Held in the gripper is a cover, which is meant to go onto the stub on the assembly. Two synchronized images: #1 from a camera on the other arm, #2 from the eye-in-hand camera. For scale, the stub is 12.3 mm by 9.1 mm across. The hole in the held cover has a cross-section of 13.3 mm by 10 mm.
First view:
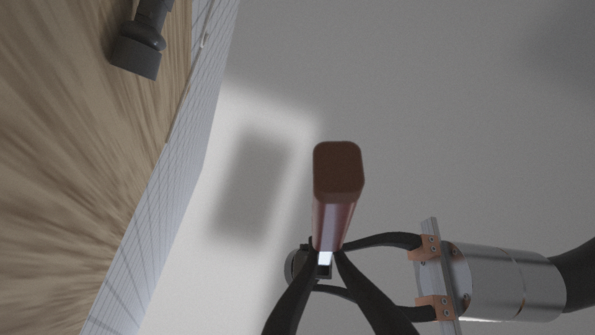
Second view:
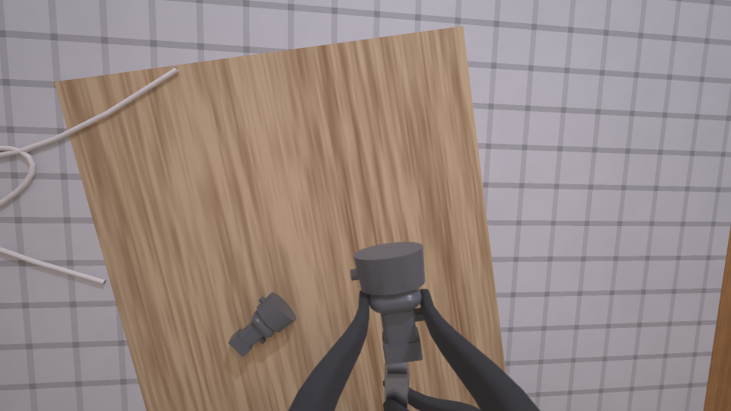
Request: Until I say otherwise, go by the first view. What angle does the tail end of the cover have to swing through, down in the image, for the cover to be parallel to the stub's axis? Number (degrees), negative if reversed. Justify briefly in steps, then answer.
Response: Leading end at x=322, y=264
50 mm back along its center line: x=299, y=268
If it were straight, that would be at x=319, y=278
The difference has a component of 8.9 px up in the image
At about 1.27 px/mm, that's 8.9 / 1.27 = 7.0 mm
Its tail end leans asin(7.0 / 50) = 8° that way, so its leading end points down in the image
Final answer: 8
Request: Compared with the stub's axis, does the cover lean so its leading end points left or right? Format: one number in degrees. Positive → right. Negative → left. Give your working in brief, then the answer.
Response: Leading end at x=322, y=264
50 mm back along its center line: x=299, y=268
If it were straight, that would be at x=319, y=278
The difference has a component of 20.6 px left
At about 1.22 px/mm, that's 20.6 / 1.22 = 16.9 mm
Its tail end leans asin(16.9 / 50) = 20° that way, so its leading end points right
Final answer: 20
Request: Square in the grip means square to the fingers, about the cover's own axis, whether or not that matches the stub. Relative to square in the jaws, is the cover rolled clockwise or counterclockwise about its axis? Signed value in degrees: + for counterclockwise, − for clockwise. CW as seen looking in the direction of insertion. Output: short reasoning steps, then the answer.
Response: Across its leading end, its midline runs from x=322, y=278 to x=322, y=251
Square in the fingers, that would run from x=321, y=278 to x=322, y=251
So it's rolled about 1° clockwise
Final answer: -1
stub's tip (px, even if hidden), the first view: x=322, y=256
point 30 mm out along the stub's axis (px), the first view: x=321, y=266
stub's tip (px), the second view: x=396, y=368
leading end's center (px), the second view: x=403, y=354
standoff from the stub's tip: 10.6 mm
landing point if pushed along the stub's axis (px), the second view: x=402, y=368
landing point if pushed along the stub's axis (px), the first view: x=323, y=261
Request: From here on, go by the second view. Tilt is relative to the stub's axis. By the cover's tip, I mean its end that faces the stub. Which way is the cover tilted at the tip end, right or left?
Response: Right
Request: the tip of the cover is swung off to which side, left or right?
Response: right
